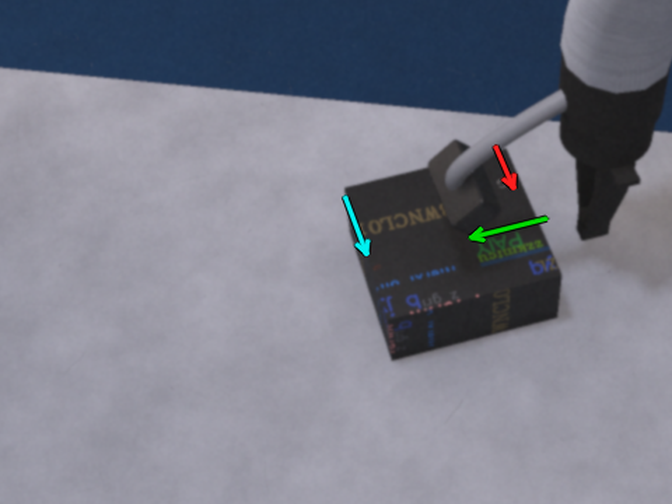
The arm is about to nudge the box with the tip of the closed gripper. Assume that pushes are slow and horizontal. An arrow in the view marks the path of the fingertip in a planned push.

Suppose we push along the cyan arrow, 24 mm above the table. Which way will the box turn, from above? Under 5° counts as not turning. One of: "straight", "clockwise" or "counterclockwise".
counterclockwise
